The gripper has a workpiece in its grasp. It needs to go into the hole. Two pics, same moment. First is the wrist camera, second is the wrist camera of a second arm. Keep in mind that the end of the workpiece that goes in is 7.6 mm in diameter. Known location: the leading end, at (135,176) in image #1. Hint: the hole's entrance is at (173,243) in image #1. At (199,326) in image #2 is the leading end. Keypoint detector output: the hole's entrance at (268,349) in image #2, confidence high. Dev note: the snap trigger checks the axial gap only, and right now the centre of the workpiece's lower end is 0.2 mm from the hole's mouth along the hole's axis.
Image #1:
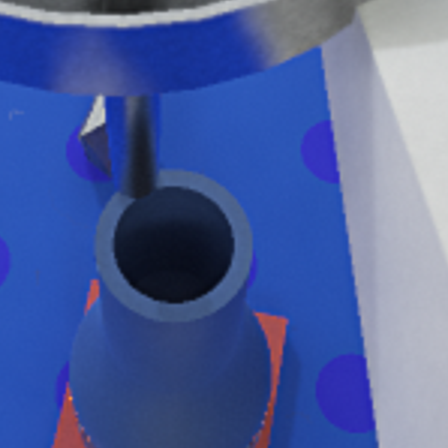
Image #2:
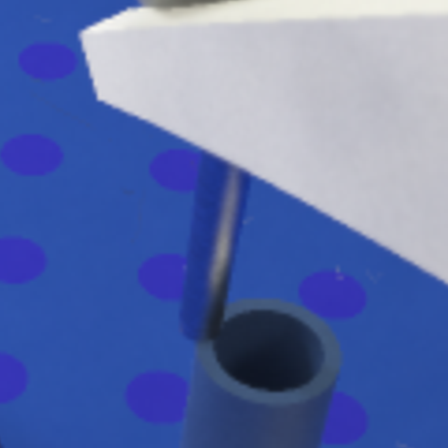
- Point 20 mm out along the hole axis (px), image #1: (175,181)
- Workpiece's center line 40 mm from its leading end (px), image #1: (129,27)
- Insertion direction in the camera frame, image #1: [0.02, 0.56, 0.83]
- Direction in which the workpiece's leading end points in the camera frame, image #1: [0.02, 0.56, 0.83]
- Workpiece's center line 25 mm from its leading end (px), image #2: (220,200)
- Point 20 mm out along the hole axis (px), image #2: (289,250)
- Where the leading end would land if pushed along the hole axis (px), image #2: (199,327)
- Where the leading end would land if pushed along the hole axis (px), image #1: (135,177)

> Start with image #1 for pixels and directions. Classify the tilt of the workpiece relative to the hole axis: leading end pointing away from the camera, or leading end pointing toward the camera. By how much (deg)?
0°

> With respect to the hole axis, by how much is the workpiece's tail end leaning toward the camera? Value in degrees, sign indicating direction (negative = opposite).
0

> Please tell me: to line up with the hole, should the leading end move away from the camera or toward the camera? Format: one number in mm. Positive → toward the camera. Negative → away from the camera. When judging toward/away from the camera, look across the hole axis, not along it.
9.1

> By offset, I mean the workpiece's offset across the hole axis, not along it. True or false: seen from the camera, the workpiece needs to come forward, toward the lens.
True

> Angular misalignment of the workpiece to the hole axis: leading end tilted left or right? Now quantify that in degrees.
0°

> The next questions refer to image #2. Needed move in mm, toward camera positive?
1.9 mm

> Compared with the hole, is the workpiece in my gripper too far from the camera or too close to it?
It's too far from the camera.
